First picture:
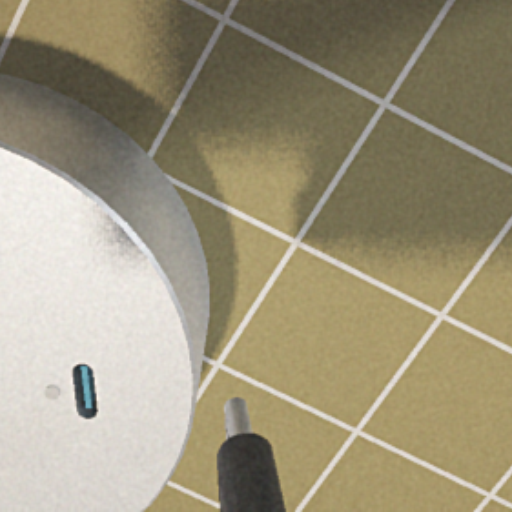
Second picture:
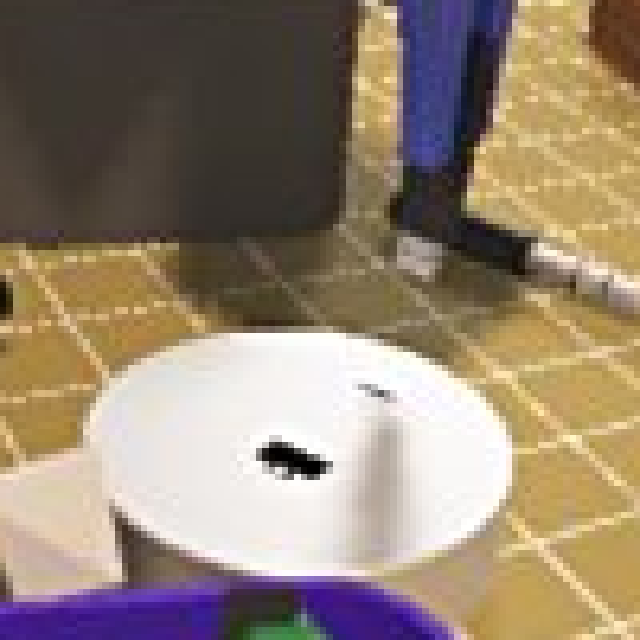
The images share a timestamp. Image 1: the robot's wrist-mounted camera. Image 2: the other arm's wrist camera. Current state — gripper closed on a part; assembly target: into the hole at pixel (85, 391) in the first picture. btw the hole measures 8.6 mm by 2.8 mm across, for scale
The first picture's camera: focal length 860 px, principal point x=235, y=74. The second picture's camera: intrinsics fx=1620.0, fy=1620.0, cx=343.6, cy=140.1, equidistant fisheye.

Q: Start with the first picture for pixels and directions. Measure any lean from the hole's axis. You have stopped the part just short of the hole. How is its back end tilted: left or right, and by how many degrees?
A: Right, 11.0°
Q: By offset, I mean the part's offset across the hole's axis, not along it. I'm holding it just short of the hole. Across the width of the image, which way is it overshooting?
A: To the right.
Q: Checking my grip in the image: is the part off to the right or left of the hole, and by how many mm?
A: Right, 18 mm
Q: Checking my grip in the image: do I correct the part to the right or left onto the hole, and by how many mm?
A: Left, 18 mm
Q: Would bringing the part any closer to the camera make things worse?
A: Yes
